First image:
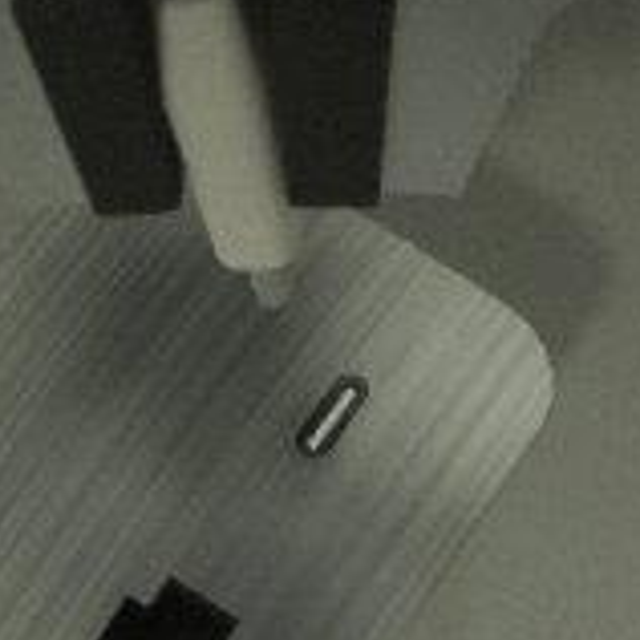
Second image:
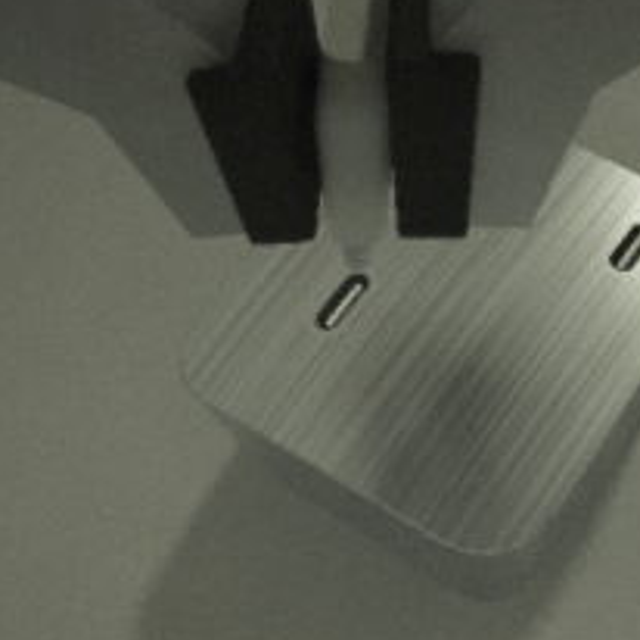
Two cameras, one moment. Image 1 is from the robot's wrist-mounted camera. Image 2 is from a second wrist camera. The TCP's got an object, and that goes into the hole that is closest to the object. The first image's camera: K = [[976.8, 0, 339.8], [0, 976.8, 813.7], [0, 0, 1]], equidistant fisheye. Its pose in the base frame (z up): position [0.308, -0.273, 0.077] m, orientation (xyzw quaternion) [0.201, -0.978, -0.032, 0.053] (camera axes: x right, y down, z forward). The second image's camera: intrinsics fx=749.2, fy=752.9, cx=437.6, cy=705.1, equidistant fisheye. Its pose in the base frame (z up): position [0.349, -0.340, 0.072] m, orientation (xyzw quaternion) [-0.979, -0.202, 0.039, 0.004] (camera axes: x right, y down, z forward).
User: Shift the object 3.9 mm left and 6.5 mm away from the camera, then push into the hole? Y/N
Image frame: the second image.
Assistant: No. Swing the object's top 7° left and 8° away from the camera, pivoting on its bottom. Roll it 33° clockwise, as seen from its top. Then make that move, and guide it straight in.

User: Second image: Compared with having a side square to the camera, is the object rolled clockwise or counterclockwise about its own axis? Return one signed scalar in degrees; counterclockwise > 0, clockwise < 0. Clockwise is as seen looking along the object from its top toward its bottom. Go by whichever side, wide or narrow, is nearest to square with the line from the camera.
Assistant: -3
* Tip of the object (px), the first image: [276, 259]
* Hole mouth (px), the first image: [332, 415]
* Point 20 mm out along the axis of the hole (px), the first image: [357, 325]
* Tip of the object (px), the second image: [359, 234]
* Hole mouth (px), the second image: [342, 301]
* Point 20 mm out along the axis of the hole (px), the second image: [304, 199]
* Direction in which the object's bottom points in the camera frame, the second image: [-0.09, -0.08, 0.99]
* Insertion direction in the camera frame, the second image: [0.07, 0.02, 1.00]
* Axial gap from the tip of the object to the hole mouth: 19.9 mm
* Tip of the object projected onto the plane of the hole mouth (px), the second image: [388, 333]
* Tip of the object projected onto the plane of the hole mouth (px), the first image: [269, 361]

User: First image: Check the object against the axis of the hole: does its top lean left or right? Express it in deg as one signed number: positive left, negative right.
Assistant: +10

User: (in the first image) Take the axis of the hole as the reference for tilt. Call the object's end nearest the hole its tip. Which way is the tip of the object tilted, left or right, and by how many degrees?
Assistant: Right, 10 degrees
